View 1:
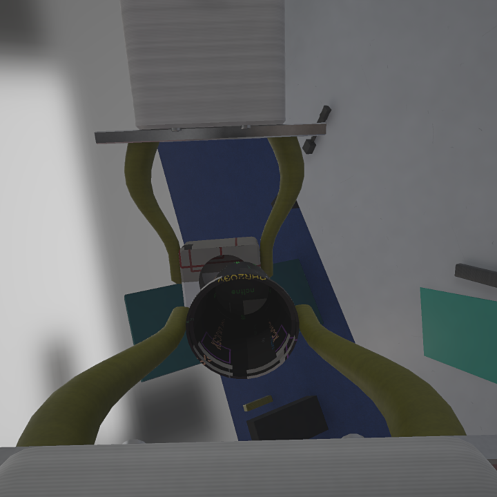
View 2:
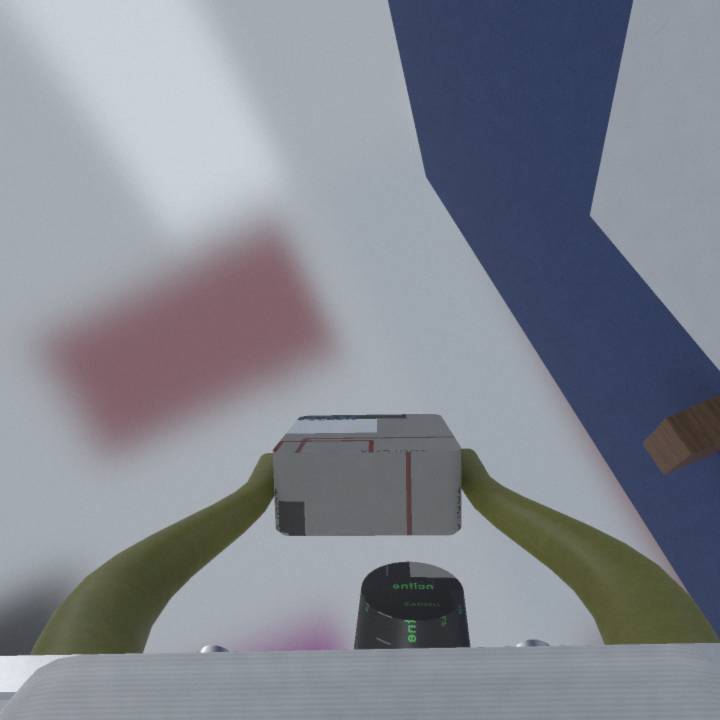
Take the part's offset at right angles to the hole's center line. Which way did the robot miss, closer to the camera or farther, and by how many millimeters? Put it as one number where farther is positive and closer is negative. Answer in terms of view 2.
-2 mm
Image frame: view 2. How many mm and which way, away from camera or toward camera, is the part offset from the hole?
2 mm toward the camera.
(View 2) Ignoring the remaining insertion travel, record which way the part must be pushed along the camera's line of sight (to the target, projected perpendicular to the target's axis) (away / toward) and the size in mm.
Away, 2 mm
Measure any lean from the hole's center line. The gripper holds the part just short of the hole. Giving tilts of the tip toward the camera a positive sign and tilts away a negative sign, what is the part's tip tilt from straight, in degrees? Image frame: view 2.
+2°
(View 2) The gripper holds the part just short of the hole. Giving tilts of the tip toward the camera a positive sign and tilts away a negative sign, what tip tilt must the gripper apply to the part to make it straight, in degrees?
-2°
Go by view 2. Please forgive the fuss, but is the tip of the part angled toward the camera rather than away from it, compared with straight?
Yes
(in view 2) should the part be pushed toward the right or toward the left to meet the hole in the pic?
toward the left
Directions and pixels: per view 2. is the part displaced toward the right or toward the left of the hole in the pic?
toward the right
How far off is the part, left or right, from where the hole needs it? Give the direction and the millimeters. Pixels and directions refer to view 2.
9 mm right
